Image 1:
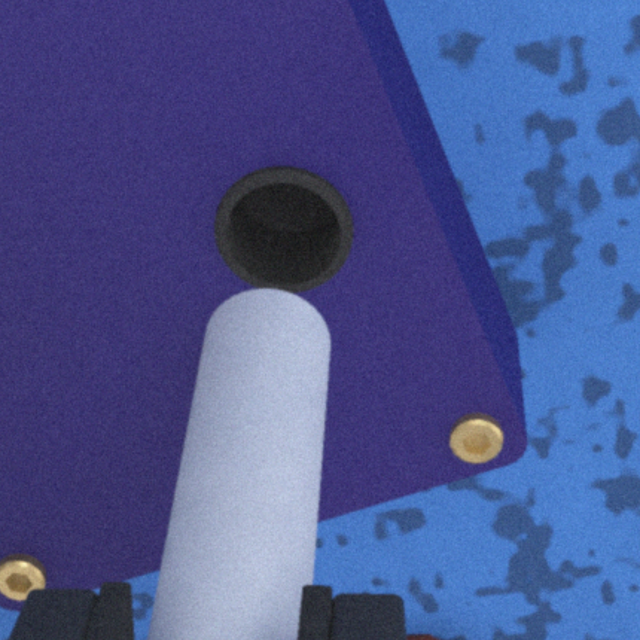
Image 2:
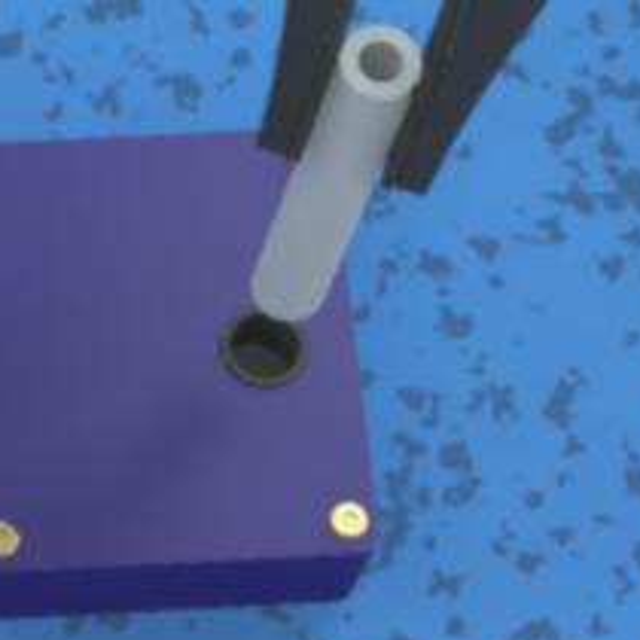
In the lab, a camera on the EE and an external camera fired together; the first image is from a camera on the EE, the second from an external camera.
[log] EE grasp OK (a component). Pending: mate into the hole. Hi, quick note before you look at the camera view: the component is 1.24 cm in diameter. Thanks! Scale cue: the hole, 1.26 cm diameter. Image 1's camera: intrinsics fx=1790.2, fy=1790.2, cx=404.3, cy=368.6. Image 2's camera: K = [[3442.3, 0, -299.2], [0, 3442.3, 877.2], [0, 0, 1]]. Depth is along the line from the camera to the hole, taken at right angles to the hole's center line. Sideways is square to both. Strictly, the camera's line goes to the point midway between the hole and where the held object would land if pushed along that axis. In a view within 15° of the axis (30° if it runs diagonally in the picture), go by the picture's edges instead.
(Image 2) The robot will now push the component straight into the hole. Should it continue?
Yes. It's lined up and straight, so slide it straight in.
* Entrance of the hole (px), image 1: [283, 234]
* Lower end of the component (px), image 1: [267, 343]
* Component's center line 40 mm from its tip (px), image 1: [233, 604]
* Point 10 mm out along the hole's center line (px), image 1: [277, 279]
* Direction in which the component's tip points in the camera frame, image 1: [0.00, -0.53, 0.85]
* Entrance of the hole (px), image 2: [265, 345]
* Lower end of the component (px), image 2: [288, 287]
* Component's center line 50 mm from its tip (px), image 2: [348, 141]
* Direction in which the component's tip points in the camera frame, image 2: [-0.02, 0.28, 0.96]
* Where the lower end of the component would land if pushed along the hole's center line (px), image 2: [264, 346]
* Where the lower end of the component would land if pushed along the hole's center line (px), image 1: [282, 235]

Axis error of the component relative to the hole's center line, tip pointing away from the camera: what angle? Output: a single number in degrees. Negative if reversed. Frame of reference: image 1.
-0.2
